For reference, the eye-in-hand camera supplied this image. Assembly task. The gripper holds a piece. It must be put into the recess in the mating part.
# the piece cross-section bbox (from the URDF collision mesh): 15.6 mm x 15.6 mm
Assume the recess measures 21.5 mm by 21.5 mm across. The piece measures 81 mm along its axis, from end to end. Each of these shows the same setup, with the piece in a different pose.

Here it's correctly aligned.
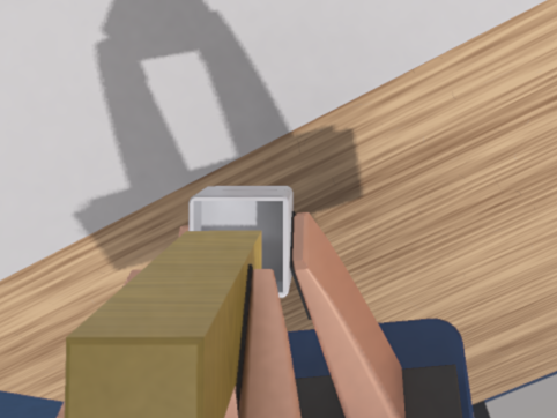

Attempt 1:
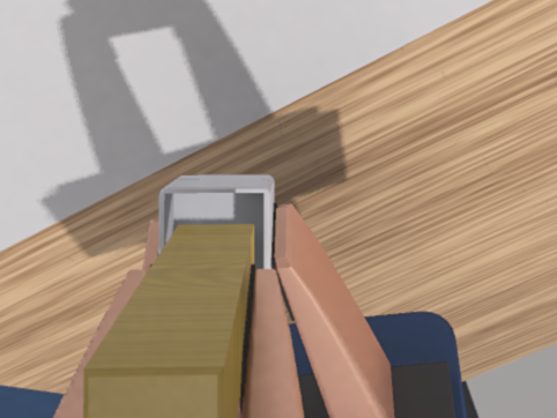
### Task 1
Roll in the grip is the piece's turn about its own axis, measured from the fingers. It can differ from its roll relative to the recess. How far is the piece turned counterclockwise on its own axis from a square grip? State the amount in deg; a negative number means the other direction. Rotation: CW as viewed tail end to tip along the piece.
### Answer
-0.1

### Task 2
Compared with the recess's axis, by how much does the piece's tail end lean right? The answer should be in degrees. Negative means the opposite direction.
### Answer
+1.4

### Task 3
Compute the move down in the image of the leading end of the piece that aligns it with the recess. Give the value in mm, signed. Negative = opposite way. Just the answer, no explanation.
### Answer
-2.4

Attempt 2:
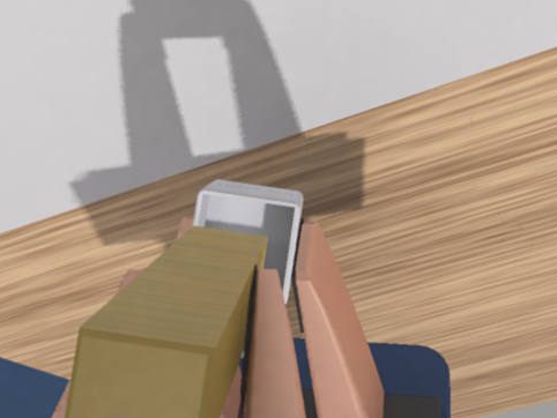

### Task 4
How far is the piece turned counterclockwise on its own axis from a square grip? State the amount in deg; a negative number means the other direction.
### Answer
-8.4

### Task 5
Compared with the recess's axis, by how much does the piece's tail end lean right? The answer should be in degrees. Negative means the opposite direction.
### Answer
-0.1

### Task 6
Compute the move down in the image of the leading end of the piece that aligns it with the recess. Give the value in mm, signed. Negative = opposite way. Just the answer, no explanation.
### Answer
-1.1

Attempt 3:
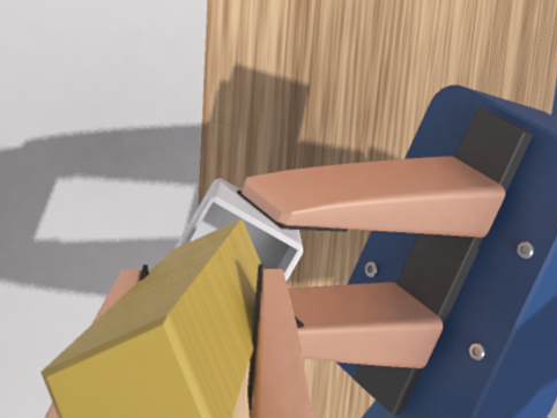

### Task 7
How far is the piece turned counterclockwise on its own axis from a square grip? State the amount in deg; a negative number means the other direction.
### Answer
+23.7

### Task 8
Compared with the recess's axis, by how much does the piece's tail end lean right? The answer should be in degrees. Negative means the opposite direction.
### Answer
-5.3

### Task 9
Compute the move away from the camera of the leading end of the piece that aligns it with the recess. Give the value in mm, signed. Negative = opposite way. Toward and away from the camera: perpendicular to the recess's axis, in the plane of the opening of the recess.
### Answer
+2.4

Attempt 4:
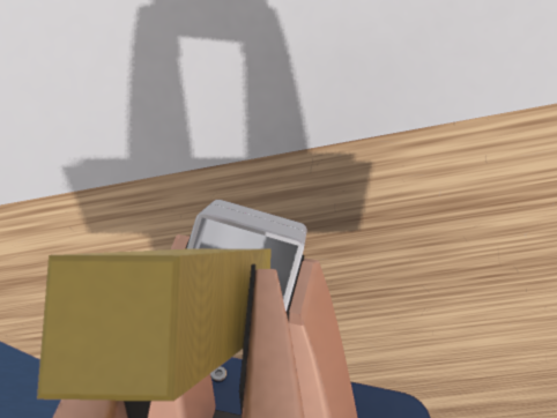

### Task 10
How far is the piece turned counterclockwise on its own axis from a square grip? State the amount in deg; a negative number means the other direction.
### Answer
-0.3

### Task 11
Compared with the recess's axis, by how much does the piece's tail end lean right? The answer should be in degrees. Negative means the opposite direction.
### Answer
-3.6

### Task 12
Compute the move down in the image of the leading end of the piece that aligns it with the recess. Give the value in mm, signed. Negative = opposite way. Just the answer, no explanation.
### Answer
-0.3

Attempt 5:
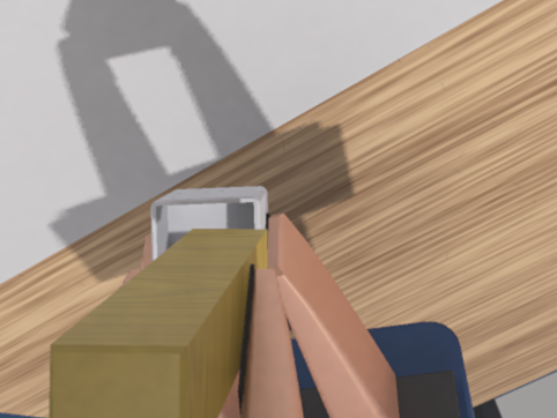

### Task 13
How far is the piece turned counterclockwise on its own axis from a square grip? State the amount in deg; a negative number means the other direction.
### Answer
0.0

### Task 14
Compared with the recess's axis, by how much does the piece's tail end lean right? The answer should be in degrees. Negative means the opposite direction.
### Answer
-2.2

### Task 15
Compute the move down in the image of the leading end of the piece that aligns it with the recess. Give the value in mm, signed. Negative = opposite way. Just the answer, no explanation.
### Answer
-0.9

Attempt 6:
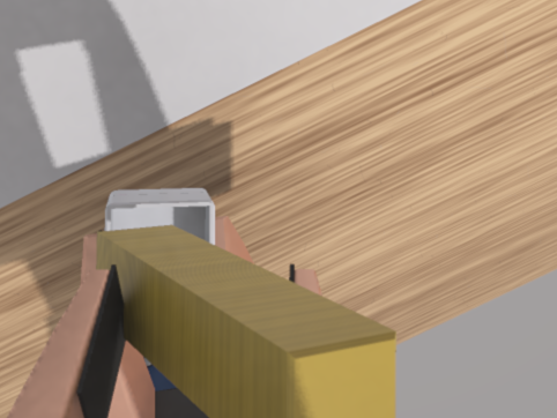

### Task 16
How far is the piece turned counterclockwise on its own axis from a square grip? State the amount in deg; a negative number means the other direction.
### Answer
-0.9

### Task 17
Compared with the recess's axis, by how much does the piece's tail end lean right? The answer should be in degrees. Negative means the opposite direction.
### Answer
+18.6

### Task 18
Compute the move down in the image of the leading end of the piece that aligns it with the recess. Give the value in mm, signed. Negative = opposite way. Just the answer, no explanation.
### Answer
+1.0

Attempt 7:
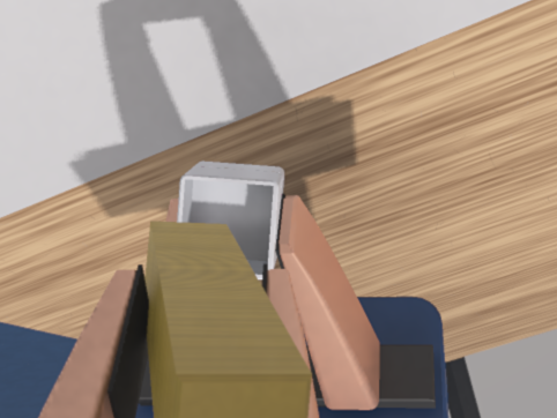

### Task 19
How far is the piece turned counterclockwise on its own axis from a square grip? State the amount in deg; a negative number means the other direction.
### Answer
-5.5

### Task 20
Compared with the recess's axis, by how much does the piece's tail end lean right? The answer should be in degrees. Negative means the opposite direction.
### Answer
+14.5

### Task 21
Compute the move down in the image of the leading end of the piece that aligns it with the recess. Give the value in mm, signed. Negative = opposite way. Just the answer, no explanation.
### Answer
-0.5
